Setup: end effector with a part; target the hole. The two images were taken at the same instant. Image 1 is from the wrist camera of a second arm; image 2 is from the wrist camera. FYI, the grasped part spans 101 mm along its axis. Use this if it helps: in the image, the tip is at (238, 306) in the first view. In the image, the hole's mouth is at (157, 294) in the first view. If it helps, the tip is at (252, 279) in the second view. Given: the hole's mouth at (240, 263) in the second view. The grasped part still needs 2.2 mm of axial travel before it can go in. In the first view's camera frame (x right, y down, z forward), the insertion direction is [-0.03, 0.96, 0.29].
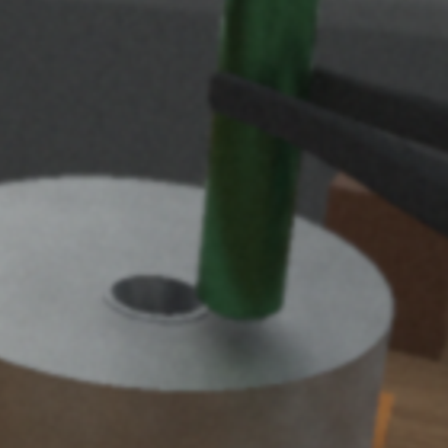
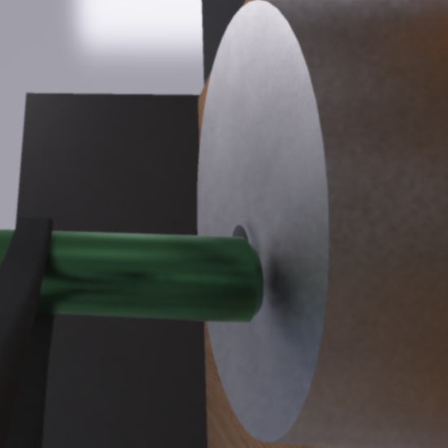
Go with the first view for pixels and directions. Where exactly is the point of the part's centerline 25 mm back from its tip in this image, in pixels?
(250, 193)
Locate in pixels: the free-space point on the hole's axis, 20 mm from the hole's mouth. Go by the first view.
(165, 207)
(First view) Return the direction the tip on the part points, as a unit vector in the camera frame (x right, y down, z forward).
[-0.03, 0.96, 0.29]
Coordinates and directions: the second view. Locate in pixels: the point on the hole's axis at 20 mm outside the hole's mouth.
(161, 261)
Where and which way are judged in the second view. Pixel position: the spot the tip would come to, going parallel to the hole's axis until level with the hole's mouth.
(263, 279)
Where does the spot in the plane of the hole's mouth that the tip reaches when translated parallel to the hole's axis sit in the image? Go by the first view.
(237, 316)
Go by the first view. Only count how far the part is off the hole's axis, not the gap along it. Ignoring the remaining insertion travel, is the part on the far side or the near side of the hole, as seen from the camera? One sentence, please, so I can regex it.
It is on the near side.
